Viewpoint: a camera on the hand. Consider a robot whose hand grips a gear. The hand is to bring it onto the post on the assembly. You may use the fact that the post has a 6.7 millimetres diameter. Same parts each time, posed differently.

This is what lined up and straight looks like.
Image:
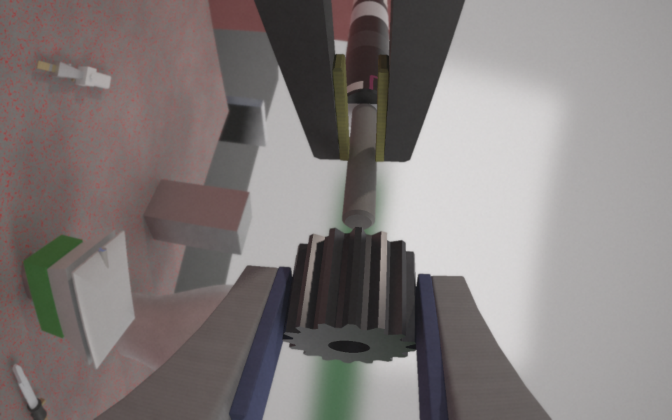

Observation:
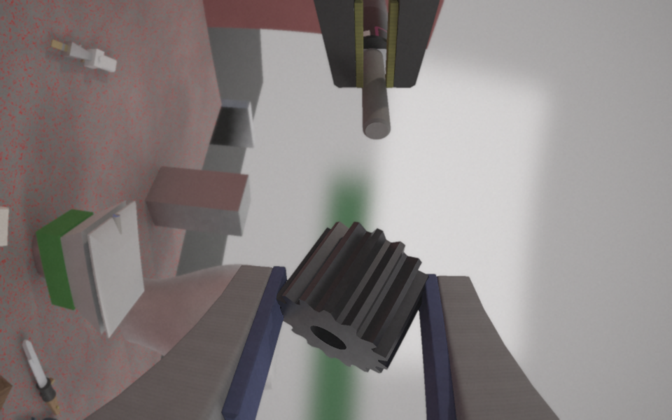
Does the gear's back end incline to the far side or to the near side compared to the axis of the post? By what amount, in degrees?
5° to the near side
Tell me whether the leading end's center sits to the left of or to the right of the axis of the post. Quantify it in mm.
1.5 mm left
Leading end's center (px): (374,264)
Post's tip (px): (376,131)

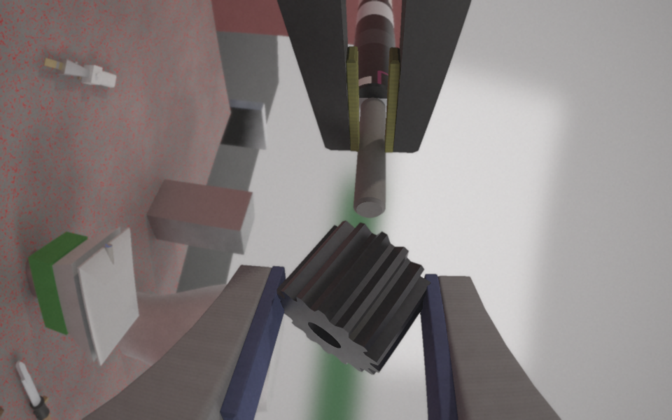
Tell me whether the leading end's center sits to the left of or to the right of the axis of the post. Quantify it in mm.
2.2 mm right
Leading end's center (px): (378,265)
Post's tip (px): (369,210)

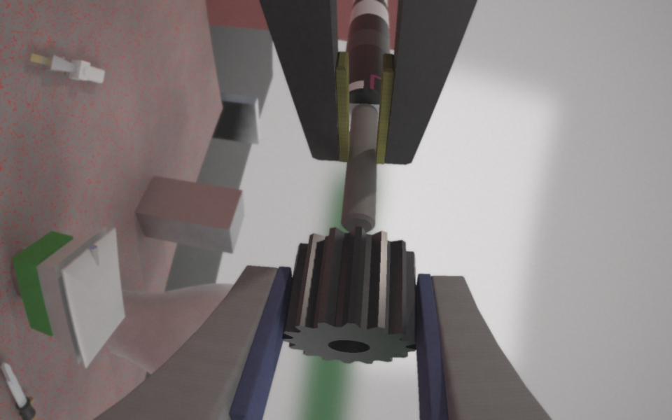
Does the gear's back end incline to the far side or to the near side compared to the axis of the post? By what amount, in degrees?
1° to the near side
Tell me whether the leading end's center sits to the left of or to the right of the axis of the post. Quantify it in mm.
0.1 mm right
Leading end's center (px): (355,261)
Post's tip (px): (357,226)

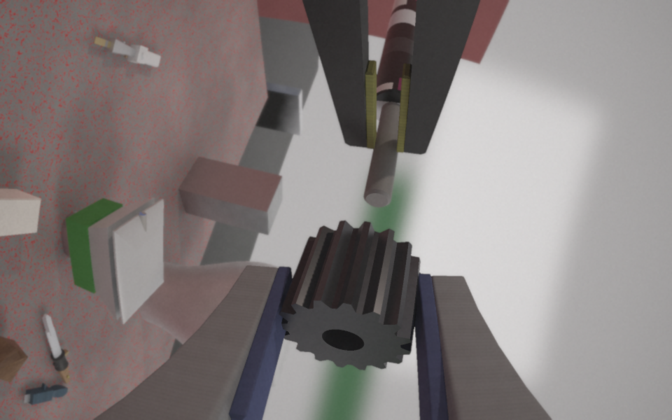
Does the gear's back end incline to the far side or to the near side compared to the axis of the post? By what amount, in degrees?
11° to the near side
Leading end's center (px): (361,263)
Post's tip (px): (376,200)

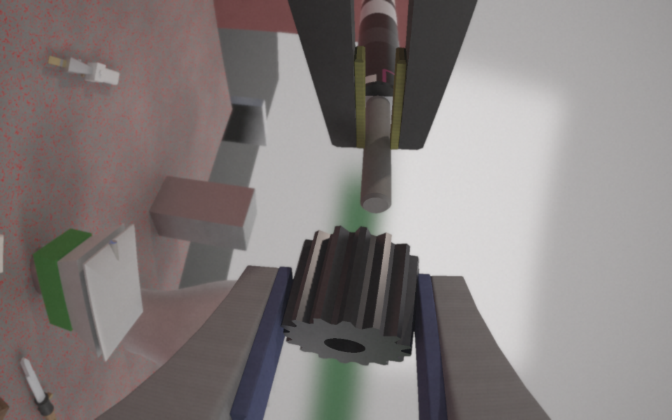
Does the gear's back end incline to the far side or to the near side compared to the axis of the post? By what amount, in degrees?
1° to the near side
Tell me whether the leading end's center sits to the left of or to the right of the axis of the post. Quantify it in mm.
2.6 mm left
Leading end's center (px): (360,261)
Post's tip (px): (375,205)

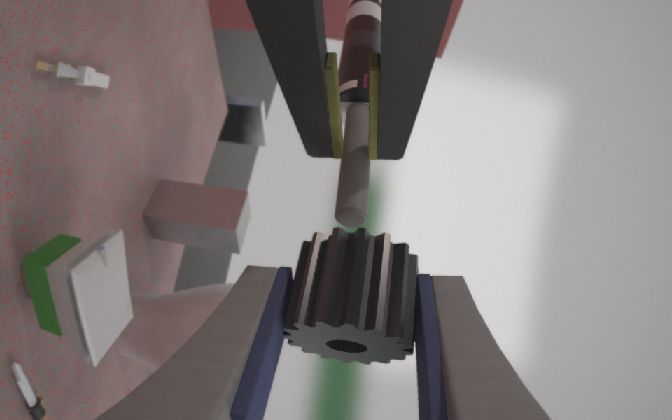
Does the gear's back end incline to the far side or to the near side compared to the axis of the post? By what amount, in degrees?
0°
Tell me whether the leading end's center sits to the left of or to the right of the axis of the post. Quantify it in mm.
2.1 mm right
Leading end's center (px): (358,261)
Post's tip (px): (350,219)

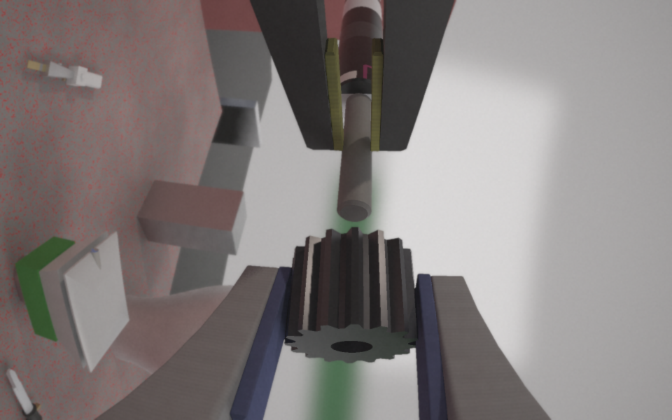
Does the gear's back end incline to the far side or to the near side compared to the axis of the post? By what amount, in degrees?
0°
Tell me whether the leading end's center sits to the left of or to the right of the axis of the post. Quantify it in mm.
0.2 mm right
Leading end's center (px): (352,260)
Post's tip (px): (353,213)
